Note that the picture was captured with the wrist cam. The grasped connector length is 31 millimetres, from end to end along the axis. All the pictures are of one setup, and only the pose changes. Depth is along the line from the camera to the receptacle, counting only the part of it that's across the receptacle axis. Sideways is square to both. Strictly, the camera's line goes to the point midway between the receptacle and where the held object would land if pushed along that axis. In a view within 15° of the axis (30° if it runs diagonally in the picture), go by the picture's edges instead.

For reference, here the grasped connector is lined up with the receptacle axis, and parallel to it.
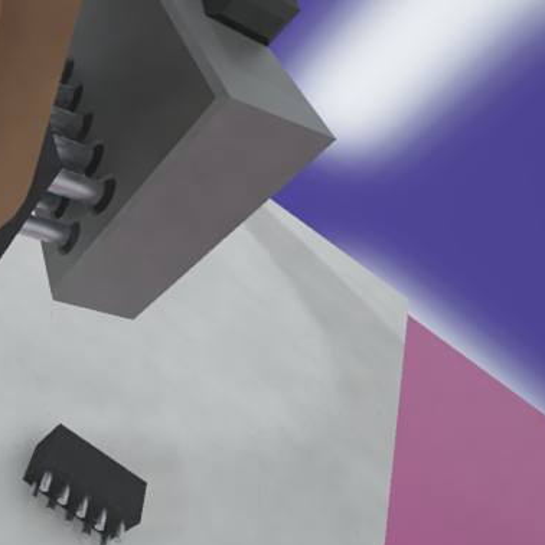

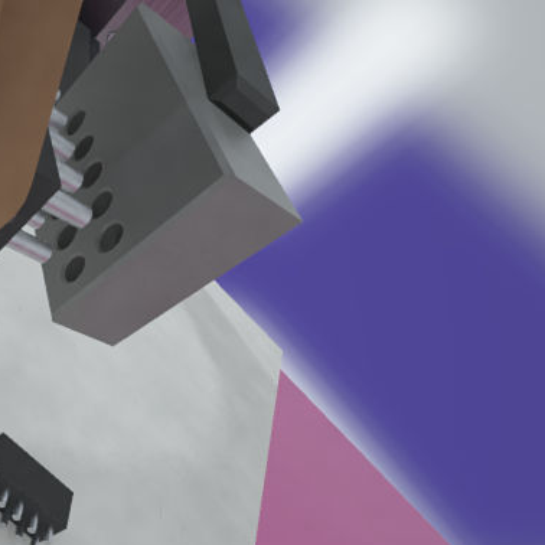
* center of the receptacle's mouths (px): [73, 190]
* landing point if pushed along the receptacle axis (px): [90, 193]

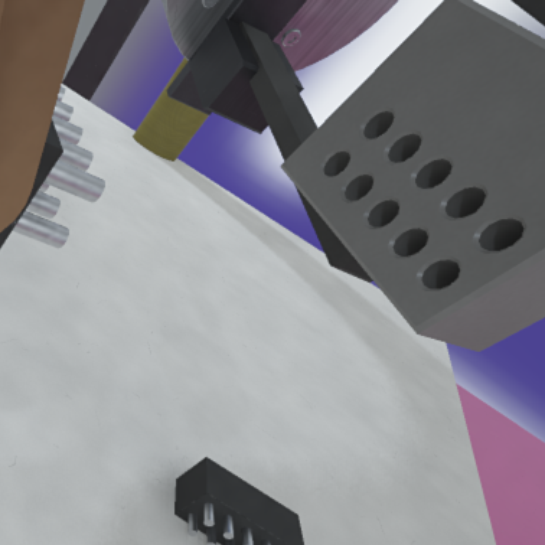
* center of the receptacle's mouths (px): [405, 193]
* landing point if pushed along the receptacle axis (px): [333, 249]

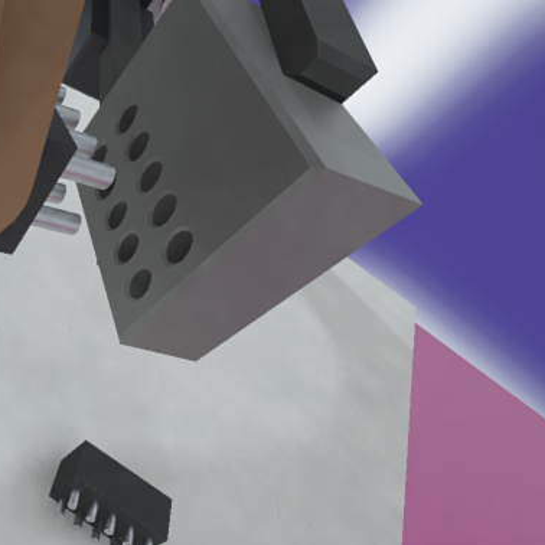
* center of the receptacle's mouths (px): [131, 195]
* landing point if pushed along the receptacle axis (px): [127, 167]

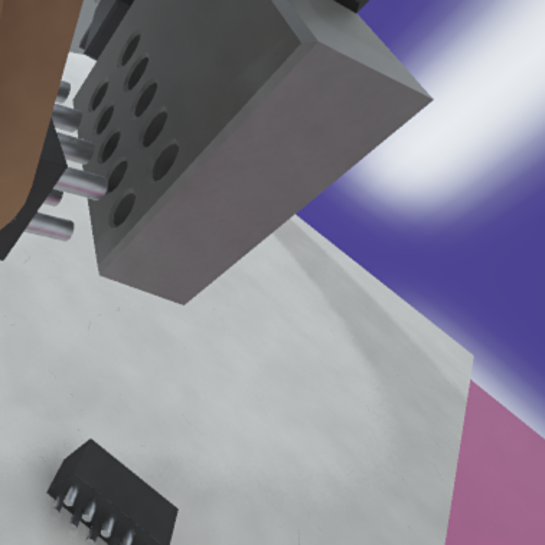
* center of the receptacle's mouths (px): [125, 123]
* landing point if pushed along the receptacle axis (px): [98, 159]

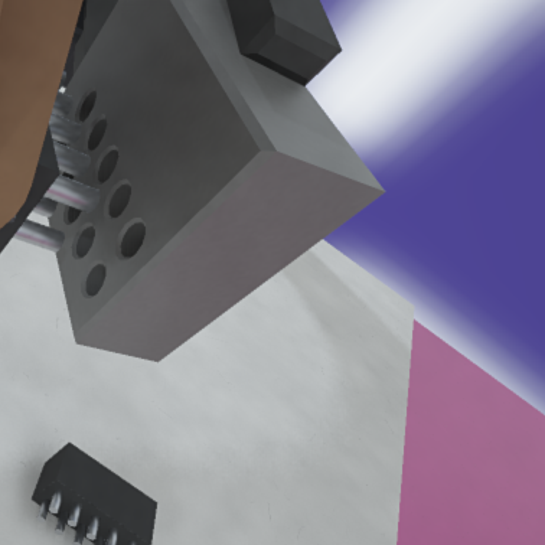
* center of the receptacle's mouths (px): [89, 187]
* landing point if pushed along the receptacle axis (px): [77, 162]

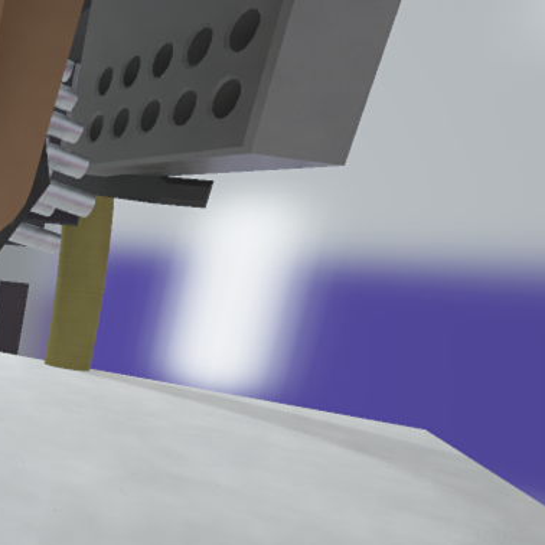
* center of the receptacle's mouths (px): [153, 88]
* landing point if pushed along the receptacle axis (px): [139, 163]

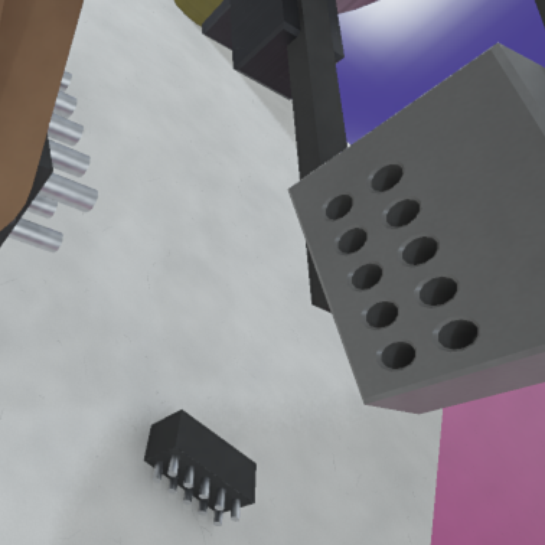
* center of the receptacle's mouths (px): [390, 263]
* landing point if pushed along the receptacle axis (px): [326, 238]
